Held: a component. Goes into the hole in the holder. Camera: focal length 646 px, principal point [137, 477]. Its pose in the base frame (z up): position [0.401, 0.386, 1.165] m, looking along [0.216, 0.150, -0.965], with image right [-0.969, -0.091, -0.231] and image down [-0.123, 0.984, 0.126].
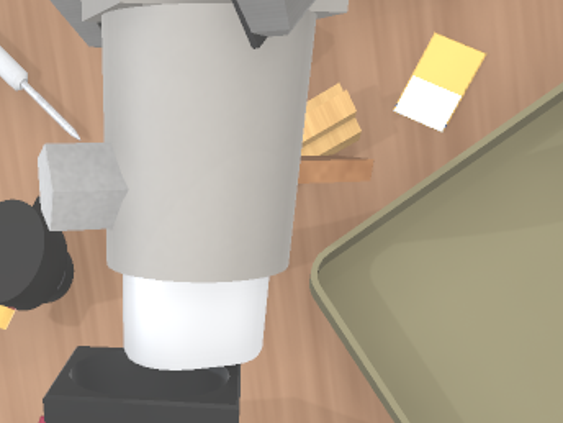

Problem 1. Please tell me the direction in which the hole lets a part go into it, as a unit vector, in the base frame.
[0.00, 0.92, -0.39]
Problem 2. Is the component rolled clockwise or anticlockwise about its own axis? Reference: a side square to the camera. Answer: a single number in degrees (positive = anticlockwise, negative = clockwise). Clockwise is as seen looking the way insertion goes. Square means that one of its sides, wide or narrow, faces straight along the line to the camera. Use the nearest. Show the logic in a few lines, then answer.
Across its tip, its midline runs from [129, 358] to [252, 345]
Square to the camera, that would run from [127, 349] to [259, 353]
So it's rolled about 22° anticlockwise
Answer: 22
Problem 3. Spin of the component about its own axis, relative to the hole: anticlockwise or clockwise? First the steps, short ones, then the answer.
Across its tip, its midline runs from [129, 358] to [252, 345]
Matched to the hole, that would run from [128, 348] to [259, 355]
So it's rolled about 25° anticlockwise
Answer: Anticlockwise
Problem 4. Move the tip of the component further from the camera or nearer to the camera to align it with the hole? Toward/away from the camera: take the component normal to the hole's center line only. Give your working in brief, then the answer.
Tip at [192, 351], hole at [149, 372]
Gap along the axis ≈ 1.9 mm
Pushed straight in, it lands at [192, 365]
Its miss has a component of 7.5 px further from the camera
Scale that way ≈ 2.82 px/mm
Offset = 7.5 / 2.82 = 2.7 mm
Answer: Nearer
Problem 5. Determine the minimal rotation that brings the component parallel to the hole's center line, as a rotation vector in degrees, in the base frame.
[-2, 0, 0]
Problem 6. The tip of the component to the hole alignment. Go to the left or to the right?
Left
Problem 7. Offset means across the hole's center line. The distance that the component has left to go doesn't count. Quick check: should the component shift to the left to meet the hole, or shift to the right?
It should shift to the left.
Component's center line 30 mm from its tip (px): [204, 88]
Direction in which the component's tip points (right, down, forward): [0.00, 0.87, 0.50]
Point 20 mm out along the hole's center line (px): [149, 209]
